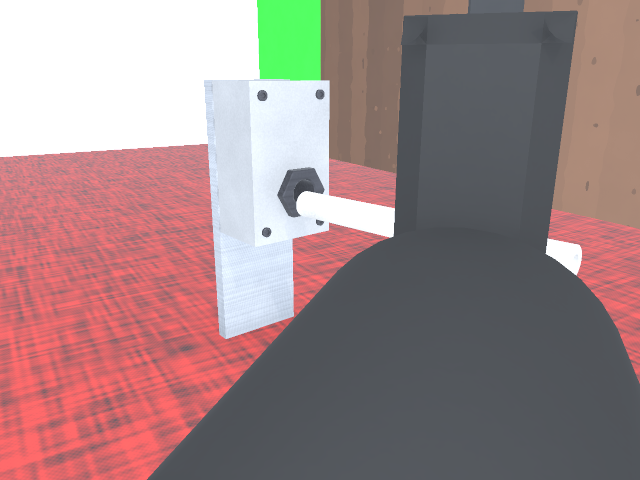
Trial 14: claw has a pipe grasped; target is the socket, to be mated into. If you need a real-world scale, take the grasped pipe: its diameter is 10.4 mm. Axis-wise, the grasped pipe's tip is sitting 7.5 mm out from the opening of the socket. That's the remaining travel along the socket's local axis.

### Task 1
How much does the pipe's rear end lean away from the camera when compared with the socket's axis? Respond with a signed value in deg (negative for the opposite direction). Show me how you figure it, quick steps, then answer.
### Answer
If it were straight, the pipe would be seen about 40° from end-on
It's seen about 45° from end-on
Its rear end leans 45 - 40 = 5° away from the camera, so its tip points towards the camera
Answer: 5
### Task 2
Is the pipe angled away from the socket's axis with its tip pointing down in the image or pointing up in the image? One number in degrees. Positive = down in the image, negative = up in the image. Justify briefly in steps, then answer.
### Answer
Tip at [305, 203]
50 mm back along its center line: [405, 225]
If it were straight, that would be at [395, 229]
The difference has a component of 6.0 px up in the image
At about 2.92 px/mm, that's 6.0 / 2.92 = 2.1 mm
Its rear end leans asin(2.1 / 50) = 2° that way, so its tip points down in the image
Answer: 2
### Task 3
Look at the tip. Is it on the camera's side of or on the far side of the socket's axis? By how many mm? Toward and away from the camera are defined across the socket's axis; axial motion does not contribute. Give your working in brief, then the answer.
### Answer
Tip at [305, 203], socket at [304, 193]
Gap along the axis ≈ 7.5 mm
Pushed straight in, it lands at [294, 200]
Its miss has a component of 7.9 px towards the camera
Scale that way ≈ 1.85 px/mm
Offset = 7.9 / 1.85 = 4.3 mm
Answer: Camera's side, 4.3 mm
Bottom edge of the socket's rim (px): [301, 205]
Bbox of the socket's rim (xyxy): [294, 179, 315, 206]
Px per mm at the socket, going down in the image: 2.4
